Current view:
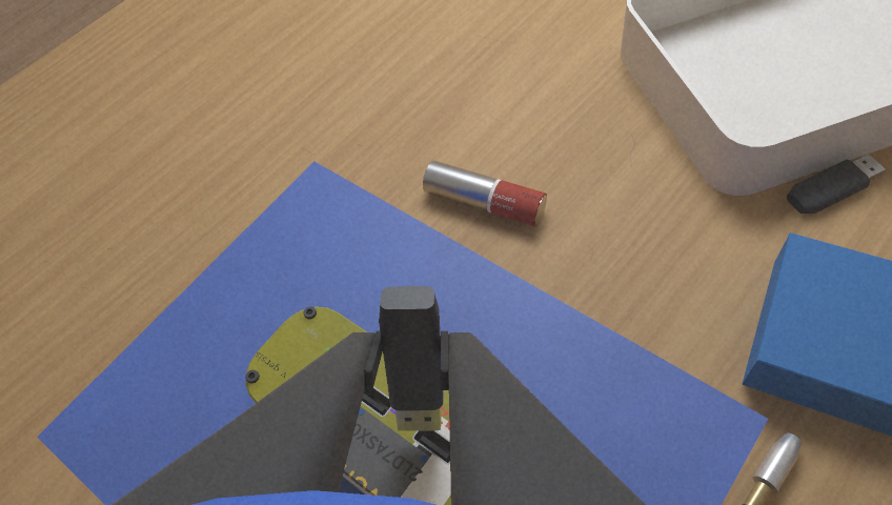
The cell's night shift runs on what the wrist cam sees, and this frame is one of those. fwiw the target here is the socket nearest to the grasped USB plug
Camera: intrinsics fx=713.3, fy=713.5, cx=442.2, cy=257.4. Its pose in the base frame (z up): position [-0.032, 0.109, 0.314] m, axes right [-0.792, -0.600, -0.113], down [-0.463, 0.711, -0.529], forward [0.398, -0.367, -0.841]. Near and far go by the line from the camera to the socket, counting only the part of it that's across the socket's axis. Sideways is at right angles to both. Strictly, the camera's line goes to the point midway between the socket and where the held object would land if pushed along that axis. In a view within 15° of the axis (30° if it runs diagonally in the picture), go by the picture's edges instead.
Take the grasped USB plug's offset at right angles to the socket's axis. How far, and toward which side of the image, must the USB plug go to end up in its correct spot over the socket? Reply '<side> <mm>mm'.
right 2.3mm
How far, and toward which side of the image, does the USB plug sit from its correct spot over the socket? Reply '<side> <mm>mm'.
left 2.3mm
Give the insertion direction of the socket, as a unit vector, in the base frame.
[0.00, 0.00, -1.00]
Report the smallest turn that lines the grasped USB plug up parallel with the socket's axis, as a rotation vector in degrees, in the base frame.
[-15, -5, 0]
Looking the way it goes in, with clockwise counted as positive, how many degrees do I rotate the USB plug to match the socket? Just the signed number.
+37.8
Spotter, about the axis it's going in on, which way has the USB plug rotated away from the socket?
Counterclockwise
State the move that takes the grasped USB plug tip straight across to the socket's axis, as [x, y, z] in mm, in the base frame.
[-5.1, 0.4, 0.0]
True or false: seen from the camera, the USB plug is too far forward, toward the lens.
False
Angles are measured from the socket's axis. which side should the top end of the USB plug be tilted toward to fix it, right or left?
left
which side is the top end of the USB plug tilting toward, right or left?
right
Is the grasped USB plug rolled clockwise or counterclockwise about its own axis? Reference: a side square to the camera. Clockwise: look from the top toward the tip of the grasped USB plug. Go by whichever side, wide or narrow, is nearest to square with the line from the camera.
clockwise
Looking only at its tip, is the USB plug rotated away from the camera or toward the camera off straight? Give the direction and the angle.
Toward the camera, 12.3°
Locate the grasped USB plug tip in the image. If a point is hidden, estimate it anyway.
(419, 424)
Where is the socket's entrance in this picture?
(436, 443)
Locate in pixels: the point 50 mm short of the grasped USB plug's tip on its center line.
(407, 299)
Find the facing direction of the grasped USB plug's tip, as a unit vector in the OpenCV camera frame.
[0.03, 0.73, 0.68]
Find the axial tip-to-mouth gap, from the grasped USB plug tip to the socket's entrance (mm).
6.6 mm
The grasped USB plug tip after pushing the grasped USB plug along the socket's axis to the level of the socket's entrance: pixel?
(422, 432)
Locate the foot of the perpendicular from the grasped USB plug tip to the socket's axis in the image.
(433, 435)
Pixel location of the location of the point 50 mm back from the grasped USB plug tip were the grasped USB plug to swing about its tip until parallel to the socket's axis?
(387, 348)
